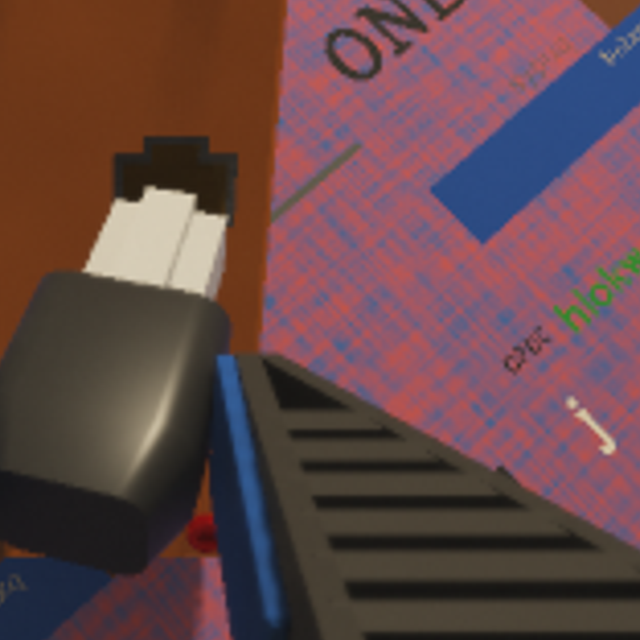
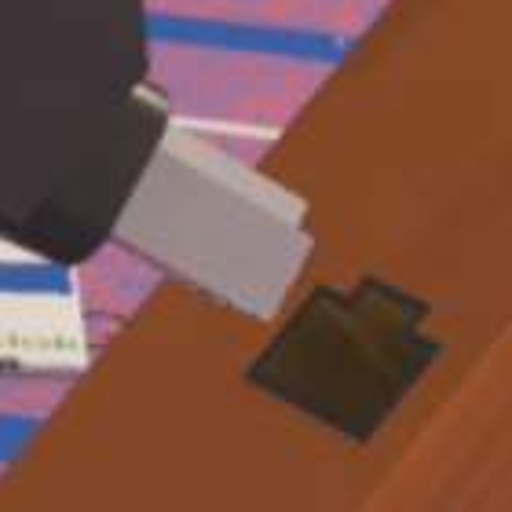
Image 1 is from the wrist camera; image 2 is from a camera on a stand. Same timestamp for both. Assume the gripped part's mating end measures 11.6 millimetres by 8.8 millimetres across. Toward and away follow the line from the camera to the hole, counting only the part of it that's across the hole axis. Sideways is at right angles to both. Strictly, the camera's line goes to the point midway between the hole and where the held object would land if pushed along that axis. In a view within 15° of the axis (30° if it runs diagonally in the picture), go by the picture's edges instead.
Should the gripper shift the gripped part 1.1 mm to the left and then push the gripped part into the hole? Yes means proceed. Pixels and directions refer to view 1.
No. That move goes the wrong way. Swing the gripped part's rear end 19° to the right and 11° nearer to the camera, pivoting on its tip. Move the gripped part 1.1 mm to the right. Then slide it straight in.

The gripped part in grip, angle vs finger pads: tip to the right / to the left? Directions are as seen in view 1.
right
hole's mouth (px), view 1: [174, 190]
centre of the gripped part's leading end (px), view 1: [171, 231]
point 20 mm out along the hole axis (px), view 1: [189, 277]
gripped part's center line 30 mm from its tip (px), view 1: [86, 461]
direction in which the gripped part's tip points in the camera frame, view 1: [0.28, -0.59, 0.75]
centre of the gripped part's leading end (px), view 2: [257, 268]
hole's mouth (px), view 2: [341, 361]
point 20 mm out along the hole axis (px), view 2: [198, 197]
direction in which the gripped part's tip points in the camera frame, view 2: [0.81, 0.47, 0.34]
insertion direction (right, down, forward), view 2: [0.56, 0.60, 0.57]
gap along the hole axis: 10.7 mm
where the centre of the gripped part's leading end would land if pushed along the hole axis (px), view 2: [333, 354]
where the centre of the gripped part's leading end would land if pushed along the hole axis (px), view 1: [164, 189]
